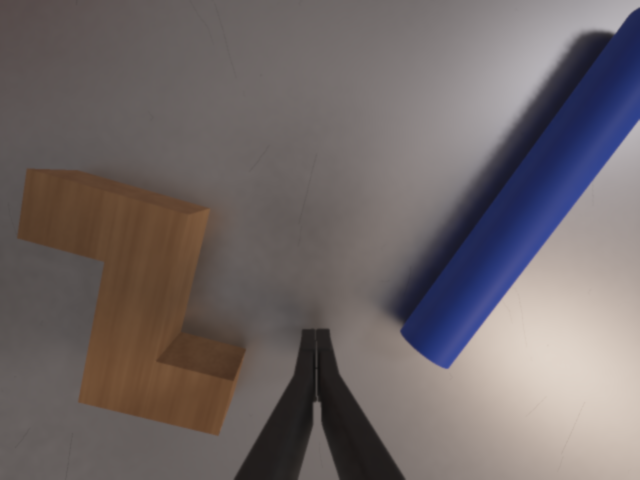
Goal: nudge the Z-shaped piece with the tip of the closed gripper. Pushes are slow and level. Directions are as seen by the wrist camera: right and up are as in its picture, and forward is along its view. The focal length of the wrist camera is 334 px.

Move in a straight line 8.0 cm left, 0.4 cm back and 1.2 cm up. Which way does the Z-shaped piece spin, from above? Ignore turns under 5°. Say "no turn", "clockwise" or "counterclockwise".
clockwise

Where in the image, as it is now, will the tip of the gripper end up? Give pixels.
[119, 326]

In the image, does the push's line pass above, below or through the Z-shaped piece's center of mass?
Below it
